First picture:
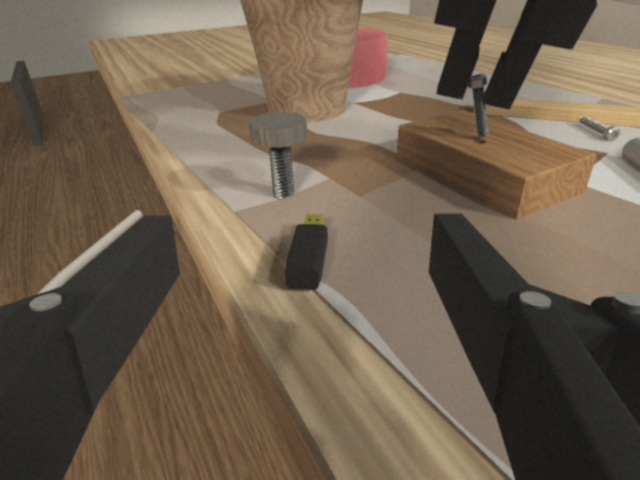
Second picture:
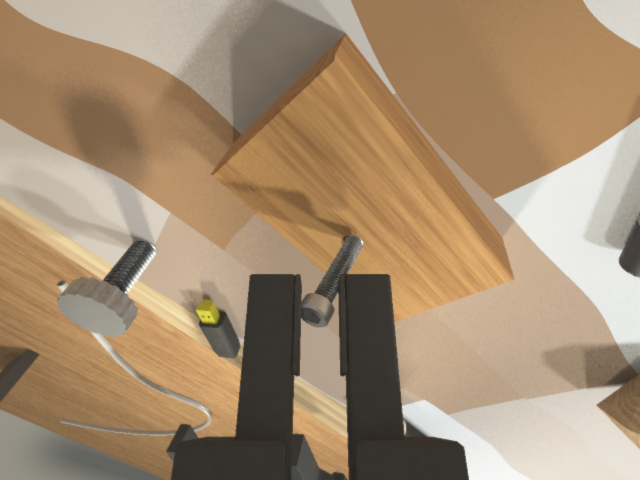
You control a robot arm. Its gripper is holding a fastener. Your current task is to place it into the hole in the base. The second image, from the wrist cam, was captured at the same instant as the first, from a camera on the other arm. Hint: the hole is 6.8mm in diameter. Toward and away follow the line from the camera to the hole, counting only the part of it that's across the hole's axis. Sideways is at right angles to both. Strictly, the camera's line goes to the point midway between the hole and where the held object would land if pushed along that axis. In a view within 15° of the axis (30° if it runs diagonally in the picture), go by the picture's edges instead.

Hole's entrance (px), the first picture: x=479, y=141
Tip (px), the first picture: x=483, y=135
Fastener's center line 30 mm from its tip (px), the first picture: x=477, y=81
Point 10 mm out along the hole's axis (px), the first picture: x=482, y=123
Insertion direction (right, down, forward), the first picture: [0.03, 0.85, 0.53]
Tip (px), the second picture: x=354, y=241
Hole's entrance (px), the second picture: x=350, y=242
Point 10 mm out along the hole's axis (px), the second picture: x=346, y=263
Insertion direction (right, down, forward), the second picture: [0.17, -0.67, 0.73]
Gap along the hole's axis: 2.4 mm
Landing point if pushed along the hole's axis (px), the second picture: x=355, y=236
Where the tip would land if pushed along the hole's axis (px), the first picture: x=482, y=139
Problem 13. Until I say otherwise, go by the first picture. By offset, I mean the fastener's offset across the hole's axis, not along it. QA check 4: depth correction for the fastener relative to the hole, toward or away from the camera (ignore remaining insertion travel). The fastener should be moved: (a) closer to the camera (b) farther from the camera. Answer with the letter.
a
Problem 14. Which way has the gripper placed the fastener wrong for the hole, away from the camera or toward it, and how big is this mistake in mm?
Away from the camera, 3.3 mm.
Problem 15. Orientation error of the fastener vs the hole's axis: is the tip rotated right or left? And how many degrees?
Right, 15°
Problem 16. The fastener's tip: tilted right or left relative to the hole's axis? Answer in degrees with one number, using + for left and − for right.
-15
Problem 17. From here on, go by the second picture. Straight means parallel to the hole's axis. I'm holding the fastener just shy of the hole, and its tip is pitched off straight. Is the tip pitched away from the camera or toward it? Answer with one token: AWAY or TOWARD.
TOWARD
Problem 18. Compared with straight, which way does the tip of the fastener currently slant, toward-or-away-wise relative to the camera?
Toward the camera
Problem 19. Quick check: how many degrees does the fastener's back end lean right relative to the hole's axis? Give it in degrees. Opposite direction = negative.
-15
